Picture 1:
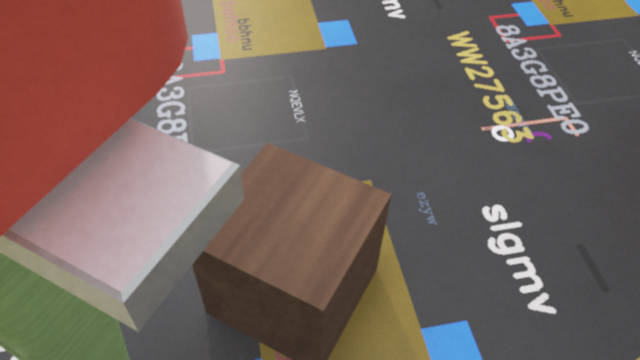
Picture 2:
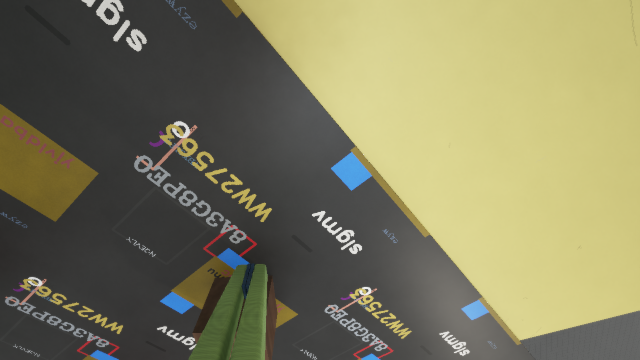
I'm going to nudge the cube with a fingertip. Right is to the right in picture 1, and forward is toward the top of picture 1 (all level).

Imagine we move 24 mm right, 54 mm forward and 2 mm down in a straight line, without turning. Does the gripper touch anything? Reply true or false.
true
